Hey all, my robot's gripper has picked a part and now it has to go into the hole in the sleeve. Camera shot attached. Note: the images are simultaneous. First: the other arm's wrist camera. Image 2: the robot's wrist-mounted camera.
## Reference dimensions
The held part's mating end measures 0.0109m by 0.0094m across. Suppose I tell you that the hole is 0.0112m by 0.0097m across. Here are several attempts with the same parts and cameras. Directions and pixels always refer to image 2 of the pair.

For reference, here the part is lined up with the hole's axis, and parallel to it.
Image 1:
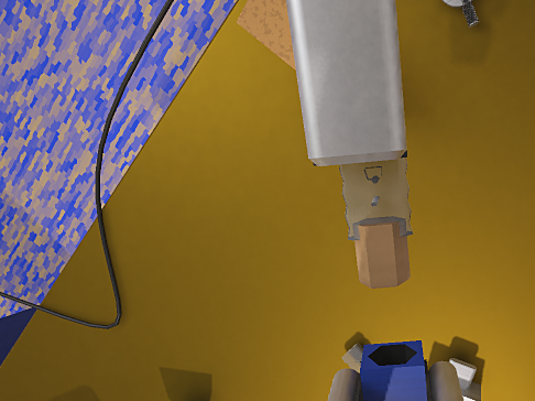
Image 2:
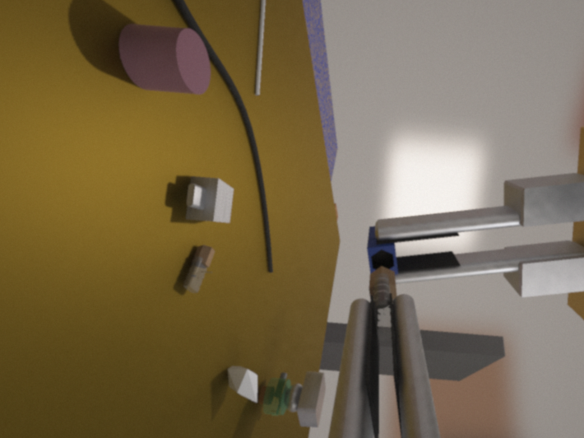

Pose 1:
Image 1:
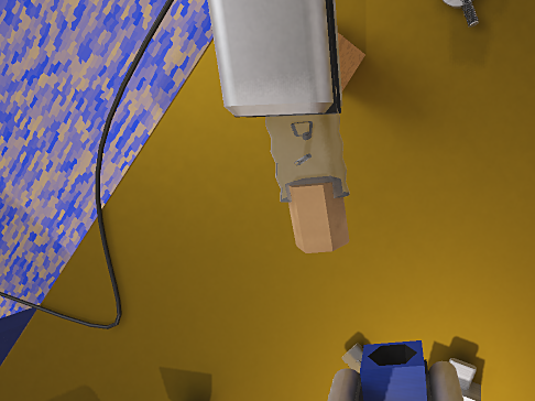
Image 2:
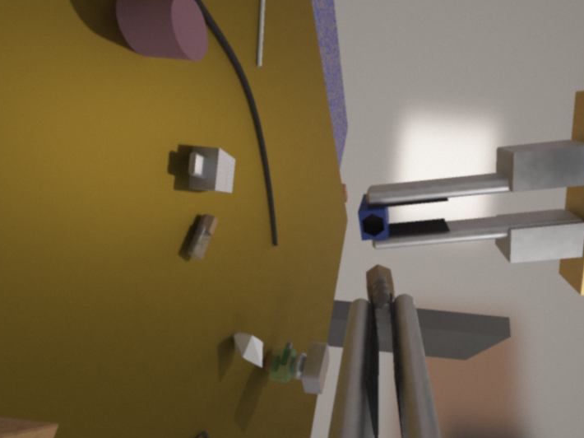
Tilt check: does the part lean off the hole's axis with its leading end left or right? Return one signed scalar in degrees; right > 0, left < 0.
-5
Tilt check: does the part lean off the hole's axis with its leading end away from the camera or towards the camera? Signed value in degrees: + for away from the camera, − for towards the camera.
1
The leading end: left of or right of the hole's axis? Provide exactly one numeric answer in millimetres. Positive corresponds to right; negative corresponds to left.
5
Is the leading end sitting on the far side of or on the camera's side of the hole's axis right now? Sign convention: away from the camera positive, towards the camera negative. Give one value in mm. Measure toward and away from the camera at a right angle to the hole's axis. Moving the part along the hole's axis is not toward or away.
11
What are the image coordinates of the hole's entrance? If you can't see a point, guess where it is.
(373, 225)
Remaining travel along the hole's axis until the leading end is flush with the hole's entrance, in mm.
27 mm

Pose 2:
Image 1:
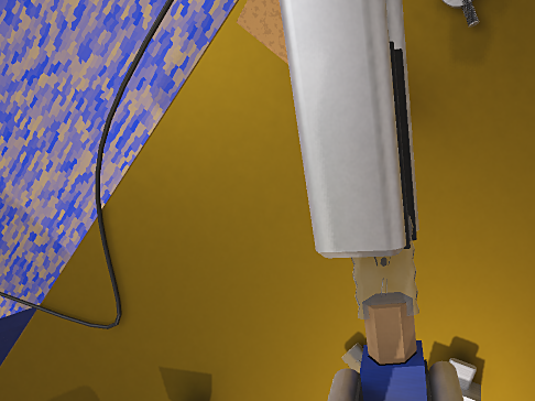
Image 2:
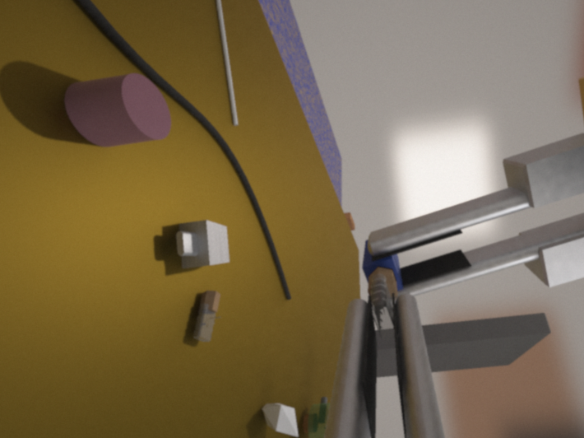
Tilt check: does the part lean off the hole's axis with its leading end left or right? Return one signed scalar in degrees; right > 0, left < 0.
0
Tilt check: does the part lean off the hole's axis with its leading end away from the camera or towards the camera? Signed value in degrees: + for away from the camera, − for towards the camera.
0
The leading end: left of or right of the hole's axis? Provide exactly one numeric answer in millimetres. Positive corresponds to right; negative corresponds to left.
0
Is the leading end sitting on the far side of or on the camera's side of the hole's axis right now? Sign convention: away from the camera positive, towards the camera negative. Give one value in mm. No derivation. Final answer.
0
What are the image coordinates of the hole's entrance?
(382, 278)
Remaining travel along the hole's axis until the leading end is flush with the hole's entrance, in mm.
0 mm

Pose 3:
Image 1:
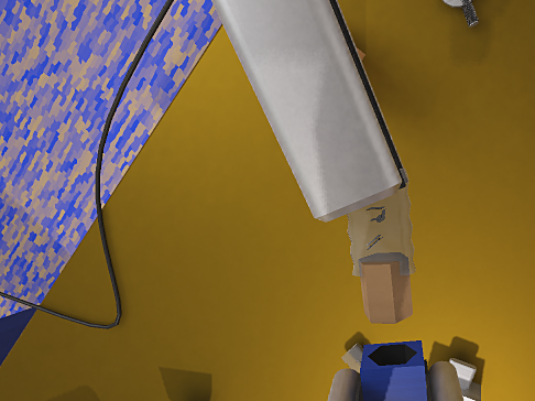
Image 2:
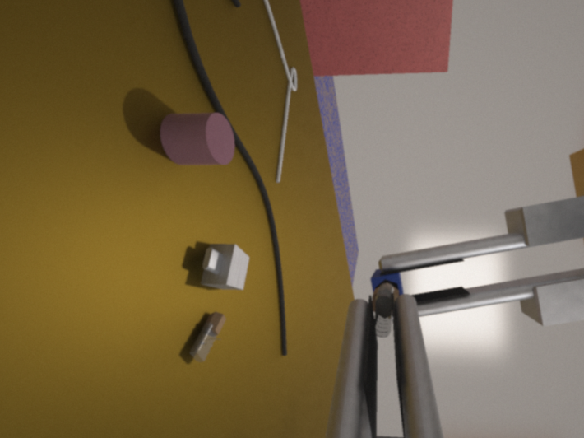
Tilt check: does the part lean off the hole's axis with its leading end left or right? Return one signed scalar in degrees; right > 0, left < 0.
0
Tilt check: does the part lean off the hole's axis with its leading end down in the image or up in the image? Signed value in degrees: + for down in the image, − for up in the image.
0
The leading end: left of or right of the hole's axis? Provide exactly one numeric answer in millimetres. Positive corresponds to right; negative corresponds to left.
0
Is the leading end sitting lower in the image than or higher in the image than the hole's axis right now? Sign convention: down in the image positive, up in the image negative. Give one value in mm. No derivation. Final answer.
0
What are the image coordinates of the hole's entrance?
(387, 292)
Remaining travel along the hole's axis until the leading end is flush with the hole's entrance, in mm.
9 mm

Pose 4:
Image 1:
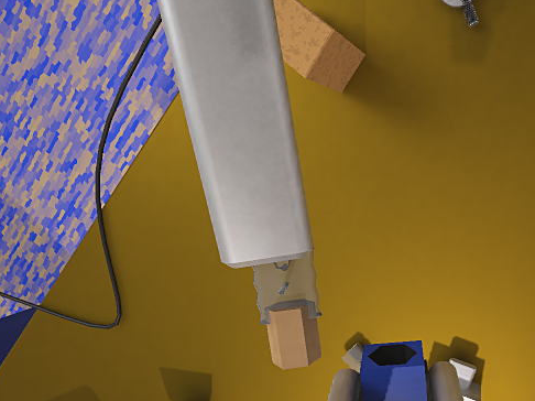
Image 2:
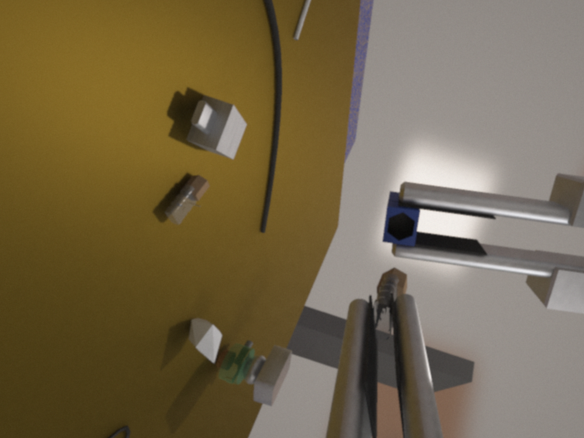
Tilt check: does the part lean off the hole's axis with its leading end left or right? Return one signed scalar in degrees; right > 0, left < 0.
6
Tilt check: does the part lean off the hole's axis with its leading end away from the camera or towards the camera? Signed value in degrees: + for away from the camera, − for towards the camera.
0
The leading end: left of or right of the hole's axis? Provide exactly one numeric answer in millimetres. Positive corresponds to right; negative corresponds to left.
-2
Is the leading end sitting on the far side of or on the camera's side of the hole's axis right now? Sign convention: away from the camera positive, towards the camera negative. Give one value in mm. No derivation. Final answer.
21
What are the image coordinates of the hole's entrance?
(400, 226)
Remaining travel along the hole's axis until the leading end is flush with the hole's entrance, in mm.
1 mm

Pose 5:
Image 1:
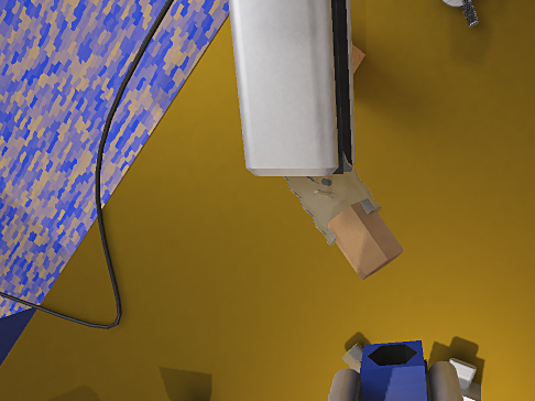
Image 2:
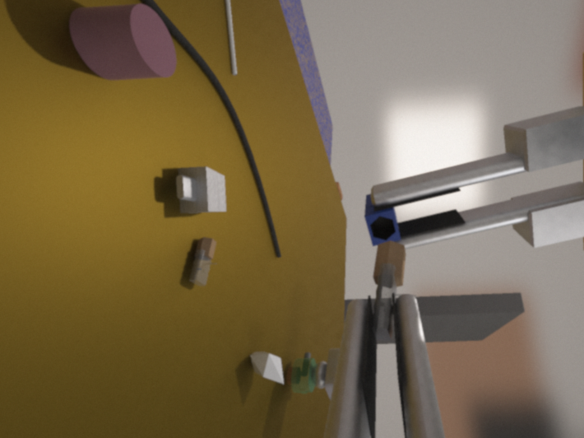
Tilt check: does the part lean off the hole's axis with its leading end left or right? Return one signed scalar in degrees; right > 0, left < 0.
11
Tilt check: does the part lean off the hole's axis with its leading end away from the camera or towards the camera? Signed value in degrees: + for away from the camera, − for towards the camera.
-33
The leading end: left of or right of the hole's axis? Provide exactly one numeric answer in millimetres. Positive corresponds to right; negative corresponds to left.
3
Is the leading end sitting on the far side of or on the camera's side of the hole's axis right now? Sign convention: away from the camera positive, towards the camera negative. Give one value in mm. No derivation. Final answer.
0
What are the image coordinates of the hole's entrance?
(382, 228)
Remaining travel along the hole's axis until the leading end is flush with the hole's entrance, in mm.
21 mm
